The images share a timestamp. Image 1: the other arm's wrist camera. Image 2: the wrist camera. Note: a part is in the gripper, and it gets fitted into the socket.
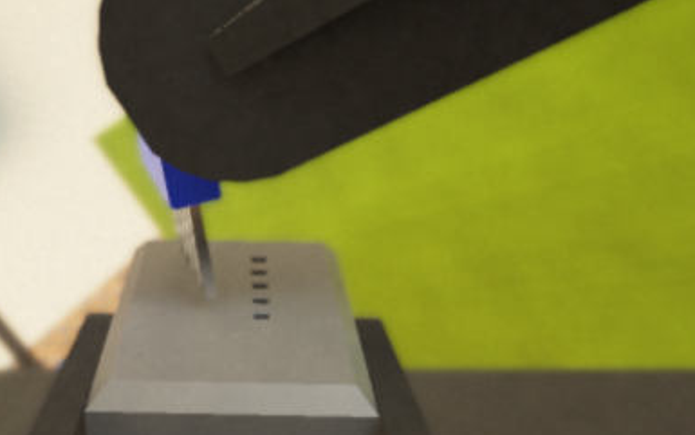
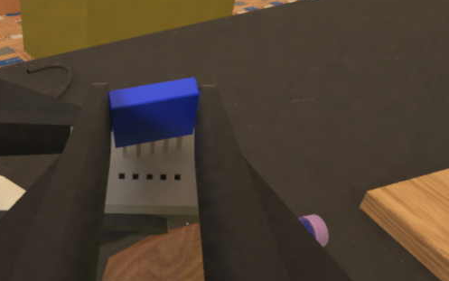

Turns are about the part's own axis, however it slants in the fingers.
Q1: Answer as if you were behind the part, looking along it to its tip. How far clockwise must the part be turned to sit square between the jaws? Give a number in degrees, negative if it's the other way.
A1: +13
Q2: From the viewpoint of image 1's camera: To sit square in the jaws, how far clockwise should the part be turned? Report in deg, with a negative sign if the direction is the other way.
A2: +13
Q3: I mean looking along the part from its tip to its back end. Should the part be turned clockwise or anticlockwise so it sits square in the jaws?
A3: anticlockwise
